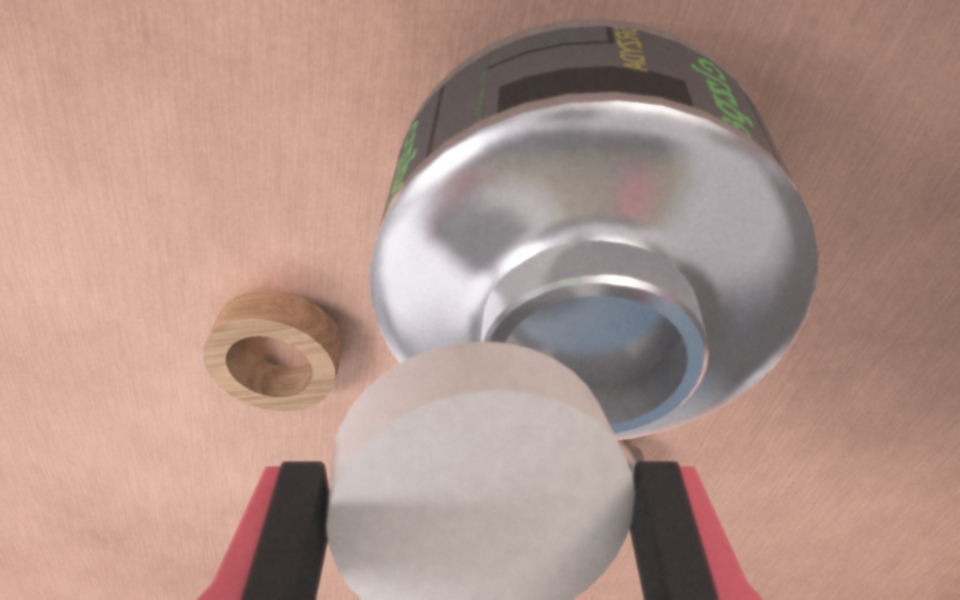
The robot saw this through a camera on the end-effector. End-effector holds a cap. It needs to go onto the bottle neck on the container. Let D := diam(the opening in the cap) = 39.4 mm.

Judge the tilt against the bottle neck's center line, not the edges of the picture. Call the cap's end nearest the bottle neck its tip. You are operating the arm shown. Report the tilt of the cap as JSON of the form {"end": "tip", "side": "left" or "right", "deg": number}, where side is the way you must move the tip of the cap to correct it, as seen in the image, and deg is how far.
{"end": "tip", "side": "right", "deg": 11}

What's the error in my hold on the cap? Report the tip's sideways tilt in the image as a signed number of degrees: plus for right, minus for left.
-11°

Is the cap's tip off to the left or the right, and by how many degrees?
The left, 11°

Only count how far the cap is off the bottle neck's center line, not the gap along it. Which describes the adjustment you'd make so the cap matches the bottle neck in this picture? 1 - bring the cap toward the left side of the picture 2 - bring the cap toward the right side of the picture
2

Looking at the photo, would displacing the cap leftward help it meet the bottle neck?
No

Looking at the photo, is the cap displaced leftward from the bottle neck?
Yes

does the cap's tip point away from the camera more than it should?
yes

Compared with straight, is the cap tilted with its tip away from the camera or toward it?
It's tilted with its tip away from the camera.

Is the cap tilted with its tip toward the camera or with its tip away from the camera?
It's tilted 15° with its tip away from the camera.

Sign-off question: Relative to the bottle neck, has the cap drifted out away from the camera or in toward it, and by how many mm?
Out away from the camera, 4.4 mm

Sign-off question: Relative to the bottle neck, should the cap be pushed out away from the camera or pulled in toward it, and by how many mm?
In toward the camera, 4.4 mm
